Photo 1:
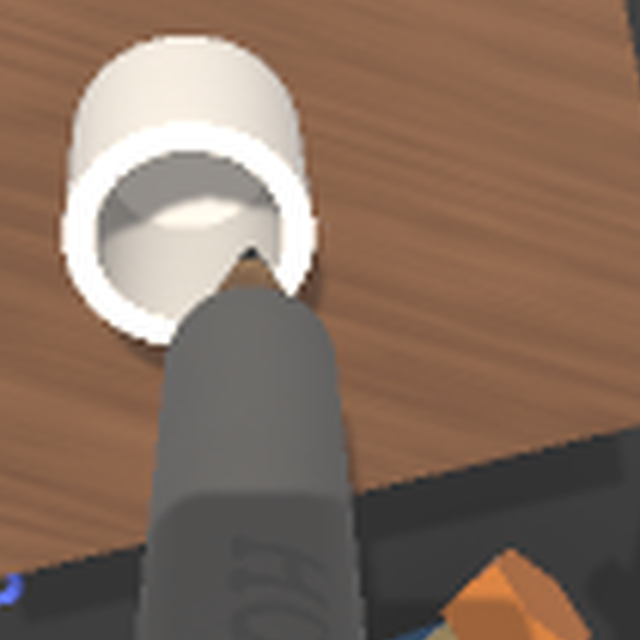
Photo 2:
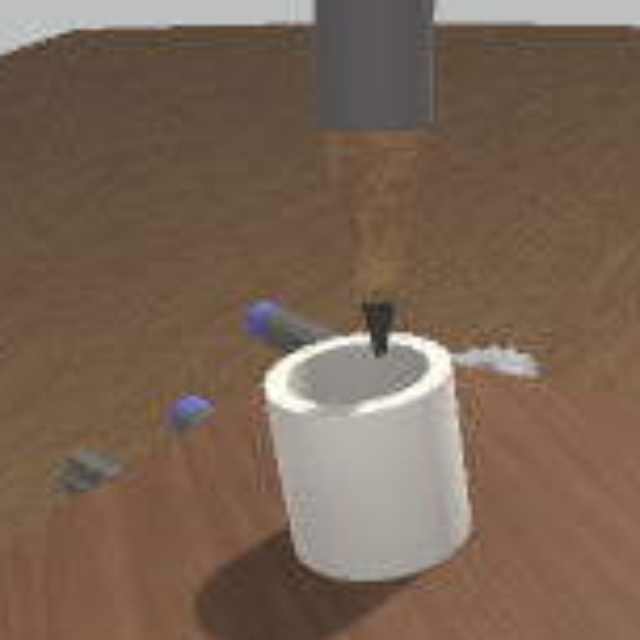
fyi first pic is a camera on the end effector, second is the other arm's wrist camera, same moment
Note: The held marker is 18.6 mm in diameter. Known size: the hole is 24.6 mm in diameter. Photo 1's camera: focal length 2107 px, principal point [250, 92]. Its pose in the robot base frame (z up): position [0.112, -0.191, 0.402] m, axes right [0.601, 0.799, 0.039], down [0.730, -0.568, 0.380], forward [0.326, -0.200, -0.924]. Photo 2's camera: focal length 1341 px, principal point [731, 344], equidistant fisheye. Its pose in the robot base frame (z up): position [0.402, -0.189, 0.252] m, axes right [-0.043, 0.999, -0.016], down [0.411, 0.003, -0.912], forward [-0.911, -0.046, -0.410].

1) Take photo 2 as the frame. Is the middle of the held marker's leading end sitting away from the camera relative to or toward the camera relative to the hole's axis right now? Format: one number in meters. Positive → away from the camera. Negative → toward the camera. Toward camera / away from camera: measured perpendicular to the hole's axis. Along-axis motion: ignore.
-0.0065

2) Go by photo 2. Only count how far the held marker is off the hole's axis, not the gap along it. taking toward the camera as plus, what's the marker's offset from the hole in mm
+6.5 mm

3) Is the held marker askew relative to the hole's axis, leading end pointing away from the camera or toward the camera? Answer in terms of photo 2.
Toward

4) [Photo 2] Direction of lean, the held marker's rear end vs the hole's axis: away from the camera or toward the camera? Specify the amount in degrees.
6° away

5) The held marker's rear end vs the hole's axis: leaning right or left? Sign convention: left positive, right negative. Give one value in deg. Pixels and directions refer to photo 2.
-5

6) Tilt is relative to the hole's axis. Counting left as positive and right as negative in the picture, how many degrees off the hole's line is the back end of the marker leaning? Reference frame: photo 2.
-5°
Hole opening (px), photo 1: [189, 237]
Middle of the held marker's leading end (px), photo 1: [250, 254]
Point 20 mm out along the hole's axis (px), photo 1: [191, 311]
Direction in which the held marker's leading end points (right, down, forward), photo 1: [0.00, -0.25, 0.97]
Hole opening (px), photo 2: [357, 371]
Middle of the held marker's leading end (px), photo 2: [380, 355]
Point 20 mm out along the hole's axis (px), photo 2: [341, 259]
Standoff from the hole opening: 0.0052 m
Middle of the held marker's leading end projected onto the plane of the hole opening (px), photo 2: [384, 384]
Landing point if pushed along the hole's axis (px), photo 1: [249, 236]

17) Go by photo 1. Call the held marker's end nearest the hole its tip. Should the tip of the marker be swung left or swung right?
It should be swung left.

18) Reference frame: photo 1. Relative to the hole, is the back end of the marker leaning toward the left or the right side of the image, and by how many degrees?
Toward the left side, 2 degrees
